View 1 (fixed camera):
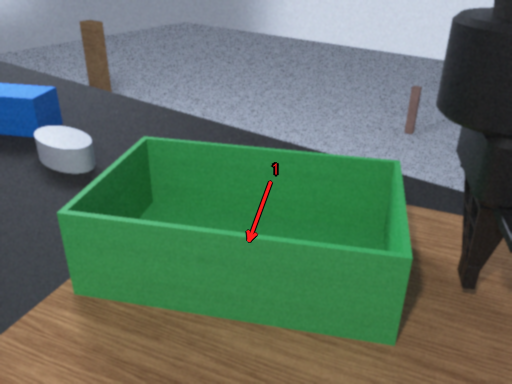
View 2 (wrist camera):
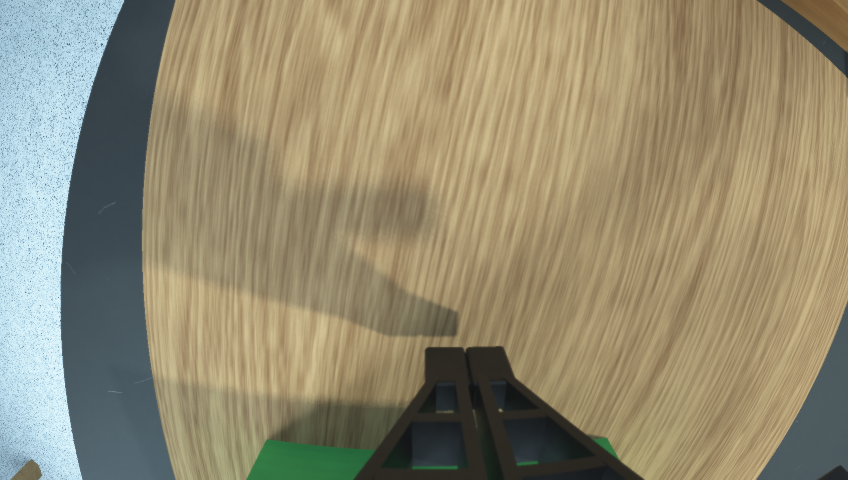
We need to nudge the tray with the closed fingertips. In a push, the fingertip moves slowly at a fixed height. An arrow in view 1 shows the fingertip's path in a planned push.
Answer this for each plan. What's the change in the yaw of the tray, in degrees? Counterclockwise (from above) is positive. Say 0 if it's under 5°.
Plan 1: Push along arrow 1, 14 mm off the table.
0
